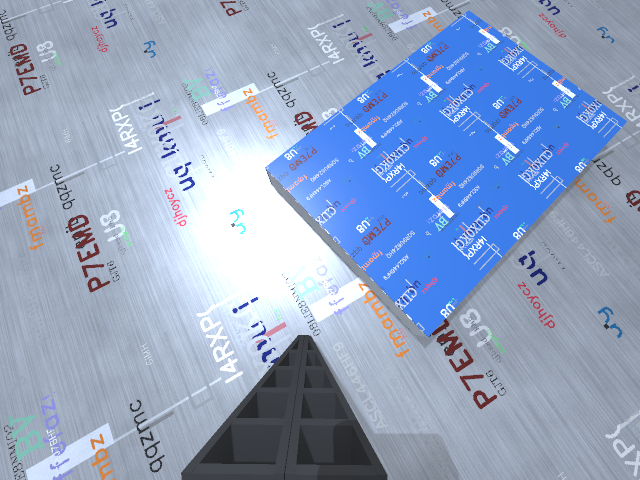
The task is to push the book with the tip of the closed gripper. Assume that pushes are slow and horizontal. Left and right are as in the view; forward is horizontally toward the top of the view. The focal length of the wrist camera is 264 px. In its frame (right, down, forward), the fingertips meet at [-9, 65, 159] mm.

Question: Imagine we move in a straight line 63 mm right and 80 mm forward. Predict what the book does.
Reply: It slides along with almost no turn.

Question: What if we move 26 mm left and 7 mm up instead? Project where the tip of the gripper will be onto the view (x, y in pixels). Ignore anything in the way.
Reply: [259, 350]

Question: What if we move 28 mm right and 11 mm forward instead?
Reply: [350, 329]
